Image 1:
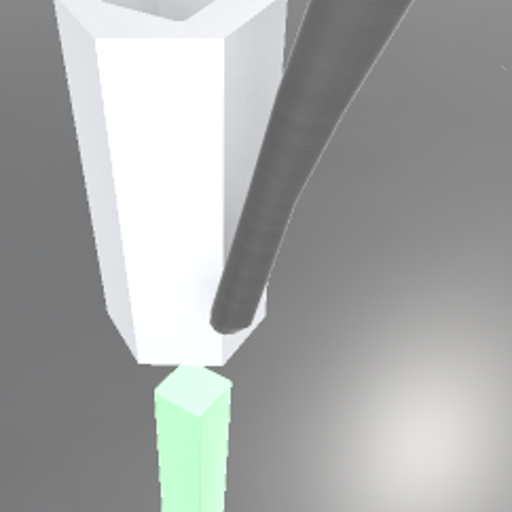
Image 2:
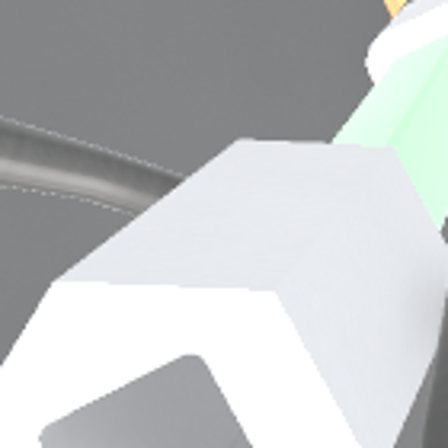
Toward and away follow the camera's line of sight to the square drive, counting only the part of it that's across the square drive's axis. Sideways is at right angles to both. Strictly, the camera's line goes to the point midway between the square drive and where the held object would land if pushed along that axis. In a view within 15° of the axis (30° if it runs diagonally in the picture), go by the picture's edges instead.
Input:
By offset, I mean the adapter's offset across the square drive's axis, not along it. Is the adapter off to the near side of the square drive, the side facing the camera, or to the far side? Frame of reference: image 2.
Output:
near
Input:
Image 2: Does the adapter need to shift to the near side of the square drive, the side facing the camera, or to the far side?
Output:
far
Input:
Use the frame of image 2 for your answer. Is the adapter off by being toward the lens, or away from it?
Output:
Toward the lens, 1.0 mm.
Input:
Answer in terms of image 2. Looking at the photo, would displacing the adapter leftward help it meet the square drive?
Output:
No
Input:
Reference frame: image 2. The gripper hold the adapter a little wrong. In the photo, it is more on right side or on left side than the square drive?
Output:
Left side
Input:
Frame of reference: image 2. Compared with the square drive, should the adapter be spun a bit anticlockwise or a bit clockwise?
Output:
clockwise
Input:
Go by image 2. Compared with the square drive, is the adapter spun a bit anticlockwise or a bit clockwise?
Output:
anticlockwise
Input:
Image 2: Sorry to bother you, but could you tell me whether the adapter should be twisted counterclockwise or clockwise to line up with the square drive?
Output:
Clockwise
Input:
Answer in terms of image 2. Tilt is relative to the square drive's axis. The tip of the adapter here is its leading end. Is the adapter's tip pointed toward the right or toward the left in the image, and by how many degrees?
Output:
Toward the right, 2°
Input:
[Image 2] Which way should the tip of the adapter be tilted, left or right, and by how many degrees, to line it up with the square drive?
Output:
Left, 2 degrees
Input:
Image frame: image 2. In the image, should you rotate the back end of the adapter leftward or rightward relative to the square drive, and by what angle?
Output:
Rightward, 2°
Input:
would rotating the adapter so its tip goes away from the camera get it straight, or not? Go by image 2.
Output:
no
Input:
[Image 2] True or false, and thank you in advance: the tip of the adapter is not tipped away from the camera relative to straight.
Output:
False
